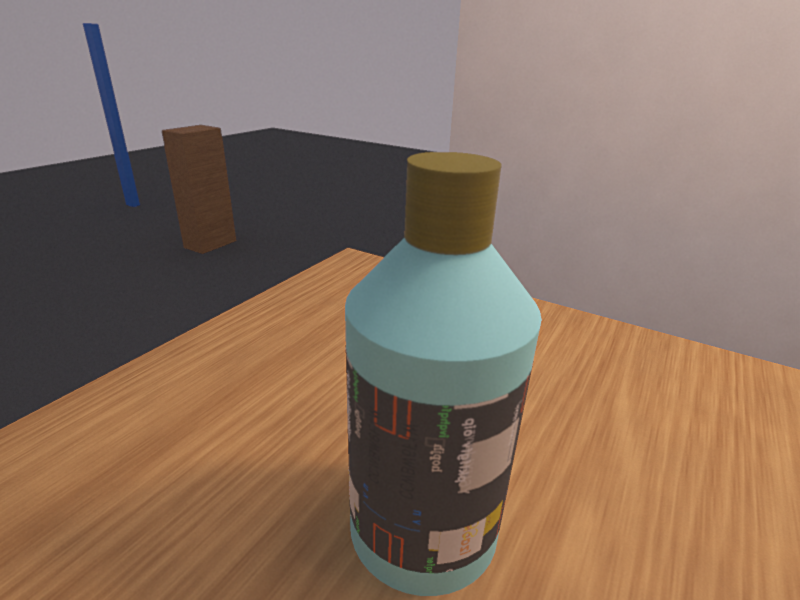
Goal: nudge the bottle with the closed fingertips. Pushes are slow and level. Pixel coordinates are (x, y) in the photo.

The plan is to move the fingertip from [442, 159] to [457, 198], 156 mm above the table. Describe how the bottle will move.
It starts to tip over.
